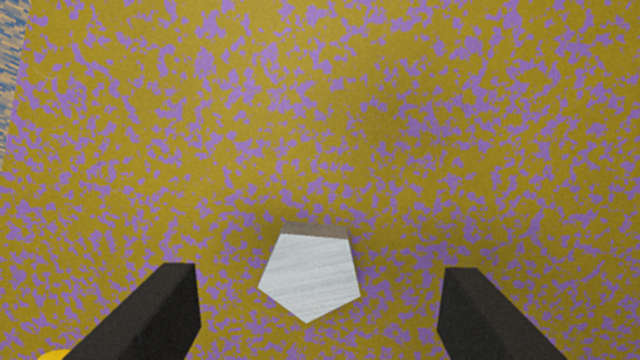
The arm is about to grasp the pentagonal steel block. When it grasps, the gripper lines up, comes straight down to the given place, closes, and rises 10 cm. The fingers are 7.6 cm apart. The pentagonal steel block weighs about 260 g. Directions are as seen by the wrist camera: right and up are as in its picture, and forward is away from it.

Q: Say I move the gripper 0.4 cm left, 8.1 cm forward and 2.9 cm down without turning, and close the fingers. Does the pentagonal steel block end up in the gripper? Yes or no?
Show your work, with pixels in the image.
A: Open fingertips: (247, 292) and (378, 294)
Their height above the table: 0.5 cm
Way in: clear.
The fingers overlap it by 1.2 cm from their tips.
Width at the pads: 4.7 cm
Once gripped, the pads press on it about 20° from head-on.
Weight: about 260 g
Center of mass: (311, 268), 1.7 cm horizontally from the middle of where it's gripped
The pads can hold that.
Answer: Yes

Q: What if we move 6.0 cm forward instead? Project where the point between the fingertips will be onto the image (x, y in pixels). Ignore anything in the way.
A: (319, 252)

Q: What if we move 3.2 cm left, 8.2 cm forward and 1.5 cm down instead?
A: (264, 269)

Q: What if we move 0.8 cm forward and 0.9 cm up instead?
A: (319, 262)

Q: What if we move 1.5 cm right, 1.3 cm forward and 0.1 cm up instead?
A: (361, 281)

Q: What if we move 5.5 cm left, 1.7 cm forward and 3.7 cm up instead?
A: (172, 181)

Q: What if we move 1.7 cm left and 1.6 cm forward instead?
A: (271, 281)

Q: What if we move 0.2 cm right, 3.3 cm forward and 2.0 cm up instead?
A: (324, 220)

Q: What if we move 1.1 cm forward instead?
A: (319, 285)
